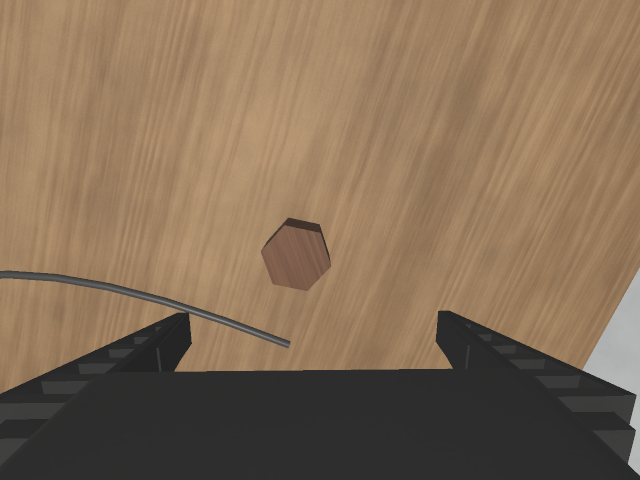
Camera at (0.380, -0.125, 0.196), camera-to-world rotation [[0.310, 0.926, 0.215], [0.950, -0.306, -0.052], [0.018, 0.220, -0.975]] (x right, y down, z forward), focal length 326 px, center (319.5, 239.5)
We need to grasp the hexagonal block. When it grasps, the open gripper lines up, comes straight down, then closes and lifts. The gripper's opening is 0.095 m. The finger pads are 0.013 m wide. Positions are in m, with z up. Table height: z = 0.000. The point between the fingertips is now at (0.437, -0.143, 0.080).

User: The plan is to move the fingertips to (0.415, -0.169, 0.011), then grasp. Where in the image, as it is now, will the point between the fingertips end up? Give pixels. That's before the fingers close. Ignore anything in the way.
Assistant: (260, 250)

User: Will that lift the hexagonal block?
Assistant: Yes

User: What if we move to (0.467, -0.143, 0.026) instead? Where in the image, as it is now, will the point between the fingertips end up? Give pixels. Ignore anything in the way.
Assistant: (330, 327)

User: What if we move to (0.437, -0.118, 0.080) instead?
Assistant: (376, 308)

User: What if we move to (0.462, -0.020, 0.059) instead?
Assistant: (593, 271)

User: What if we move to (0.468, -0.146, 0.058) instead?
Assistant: (330, 362)

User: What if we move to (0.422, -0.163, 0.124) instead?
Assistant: (221, 378)

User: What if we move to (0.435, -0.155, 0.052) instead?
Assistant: (290, 301)

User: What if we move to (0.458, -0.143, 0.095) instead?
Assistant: (333, 396)
